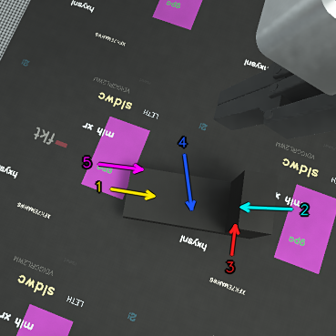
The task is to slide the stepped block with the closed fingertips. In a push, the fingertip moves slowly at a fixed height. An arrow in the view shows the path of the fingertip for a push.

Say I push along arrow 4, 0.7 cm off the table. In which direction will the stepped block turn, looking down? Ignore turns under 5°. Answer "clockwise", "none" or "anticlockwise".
anticlockwise
